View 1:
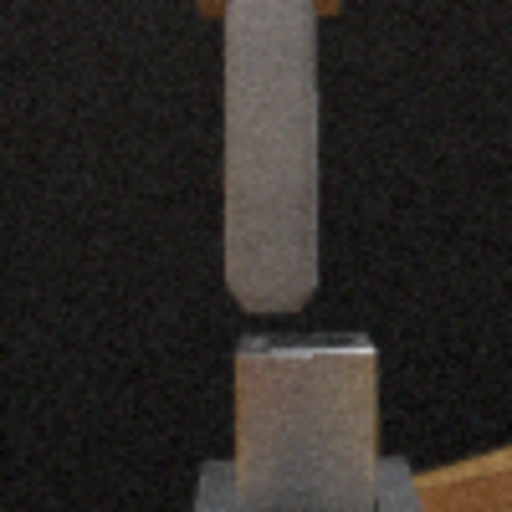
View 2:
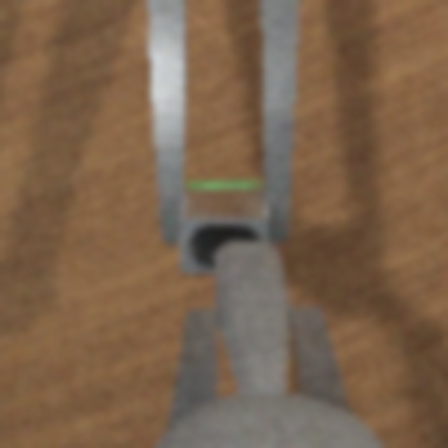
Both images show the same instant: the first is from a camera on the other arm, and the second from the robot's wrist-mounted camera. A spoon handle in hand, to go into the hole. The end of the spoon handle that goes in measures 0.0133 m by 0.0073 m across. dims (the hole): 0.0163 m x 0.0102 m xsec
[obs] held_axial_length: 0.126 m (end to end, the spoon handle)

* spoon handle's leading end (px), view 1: (272, 310)
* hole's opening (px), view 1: (304, 342)
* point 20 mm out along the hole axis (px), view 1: (303, 210)
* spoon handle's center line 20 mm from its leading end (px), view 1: (271, 178)
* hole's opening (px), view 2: (225, 246)
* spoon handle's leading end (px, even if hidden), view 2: (246, 253)
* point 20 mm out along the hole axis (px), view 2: (225, 269)
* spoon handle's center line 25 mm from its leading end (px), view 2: (250, 284)
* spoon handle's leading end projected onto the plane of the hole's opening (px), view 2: (246, 248)
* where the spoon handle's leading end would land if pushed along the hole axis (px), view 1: (272, 342)

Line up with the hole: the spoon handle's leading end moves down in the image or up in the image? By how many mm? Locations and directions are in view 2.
0.6 mm up

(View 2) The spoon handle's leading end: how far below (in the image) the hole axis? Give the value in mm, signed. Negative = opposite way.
0.6

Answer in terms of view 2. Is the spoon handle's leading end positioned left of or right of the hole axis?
right

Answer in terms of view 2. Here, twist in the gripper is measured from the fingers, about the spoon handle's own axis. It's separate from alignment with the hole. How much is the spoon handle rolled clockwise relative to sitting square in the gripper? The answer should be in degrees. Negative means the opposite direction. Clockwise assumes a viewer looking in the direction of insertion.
0
